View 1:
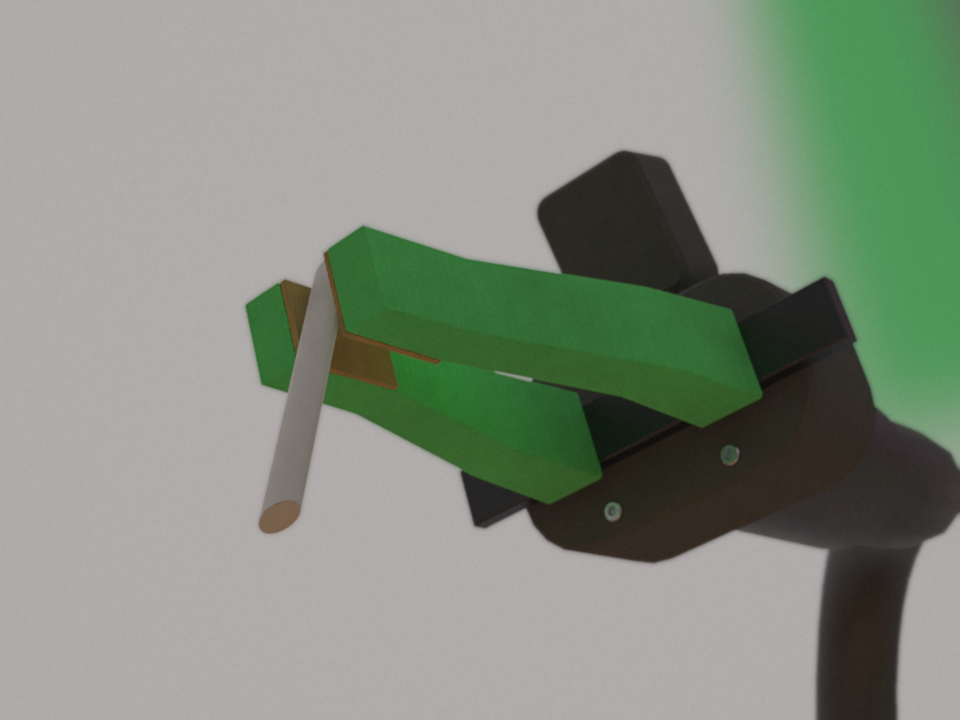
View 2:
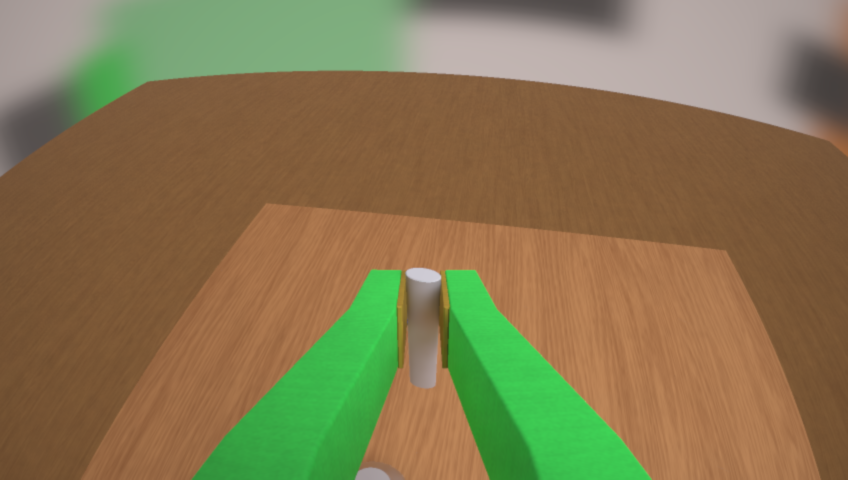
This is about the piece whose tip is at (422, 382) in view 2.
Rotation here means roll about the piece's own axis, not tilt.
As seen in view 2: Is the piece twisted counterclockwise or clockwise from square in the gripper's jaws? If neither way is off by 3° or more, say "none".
clockwise
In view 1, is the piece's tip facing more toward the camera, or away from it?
toward
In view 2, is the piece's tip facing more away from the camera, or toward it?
away
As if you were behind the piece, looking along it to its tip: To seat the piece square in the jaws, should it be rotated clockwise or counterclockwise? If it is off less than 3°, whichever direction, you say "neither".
counterclockwise
